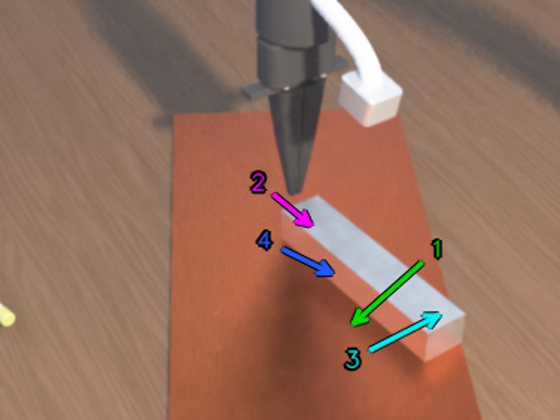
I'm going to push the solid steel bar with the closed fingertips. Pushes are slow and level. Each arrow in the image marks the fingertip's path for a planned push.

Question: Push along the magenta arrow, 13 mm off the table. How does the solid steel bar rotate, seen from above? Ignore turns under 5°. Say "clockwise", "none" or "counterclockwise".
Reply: none
